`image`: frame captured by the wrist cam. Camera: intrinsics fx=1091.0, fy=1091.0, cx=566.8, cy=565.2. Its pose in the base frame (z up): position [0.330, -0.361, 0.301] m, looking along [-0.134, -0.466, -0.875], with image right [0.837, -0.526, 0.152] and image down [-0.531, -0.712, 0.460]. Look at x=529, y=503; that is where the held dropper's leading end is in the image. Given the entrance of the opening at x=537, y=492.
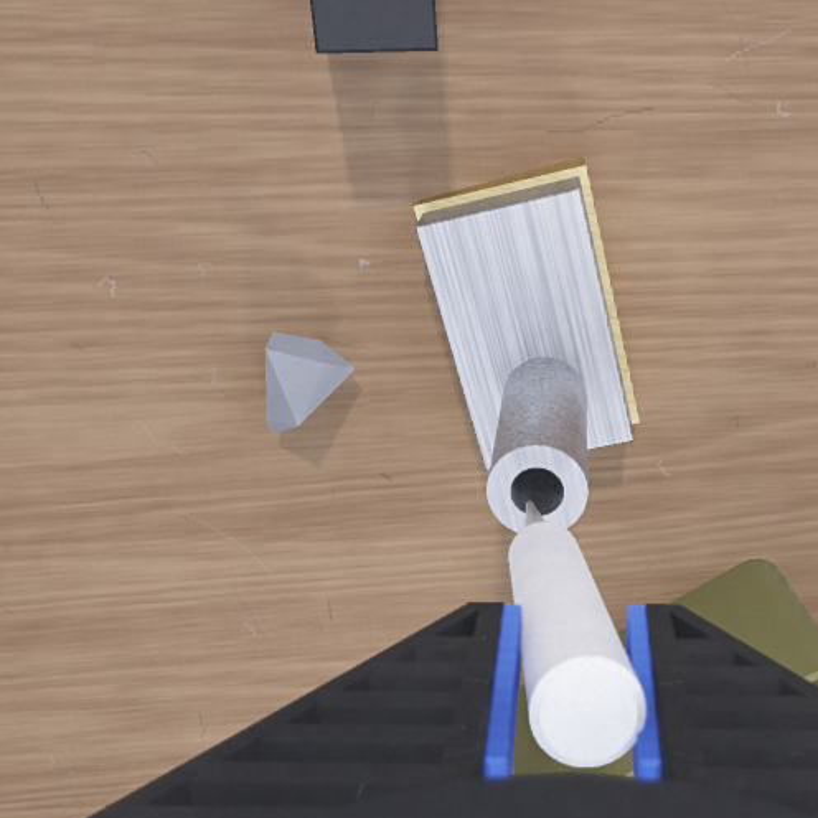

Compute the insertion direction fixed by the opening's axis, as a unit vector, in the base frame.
[0.16, -0.06, -0.99]

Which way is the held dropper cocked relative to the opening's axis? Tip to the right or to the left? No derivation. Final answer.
left

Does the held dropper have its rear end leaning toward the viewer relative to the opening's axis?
yes

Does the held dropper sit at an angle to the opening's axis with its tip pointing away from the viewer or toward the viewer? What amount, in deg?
away, 17°

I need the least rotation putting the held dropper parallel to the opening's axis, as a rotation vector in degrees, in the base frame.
[11, -13, 3]

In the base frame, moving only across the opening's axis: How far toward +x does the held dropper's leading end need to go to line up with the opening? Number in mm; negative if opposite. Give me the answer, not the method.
+1.1

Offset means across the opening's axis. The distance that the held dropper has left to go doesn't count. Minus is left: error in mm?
-1.4 mm

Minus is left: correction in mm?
1.4 mm

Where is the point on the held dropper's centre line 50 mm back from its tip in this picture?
x=544, y=555

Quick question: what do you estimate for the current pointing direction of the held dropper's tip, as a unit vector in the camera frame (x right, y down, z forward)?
[-0.08, -0.22, 0.97]

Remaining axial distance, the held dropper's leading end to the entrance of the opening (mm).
5.7 mm

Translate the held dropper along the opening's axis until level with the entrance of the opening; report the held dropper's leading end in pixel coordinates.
x=530, y=491

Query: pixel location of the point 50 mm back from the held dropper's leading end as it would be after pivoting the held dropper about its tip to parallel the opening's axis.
x=516, y=639
